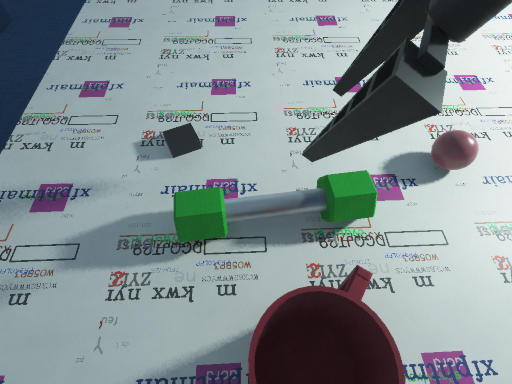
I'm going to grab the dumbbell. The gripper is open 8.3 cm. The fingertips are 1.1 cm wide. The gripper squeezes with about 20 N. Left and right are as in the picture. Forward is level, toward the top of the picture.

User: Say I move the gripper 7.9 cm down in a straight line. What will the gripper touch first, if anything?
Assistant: The dumbbell
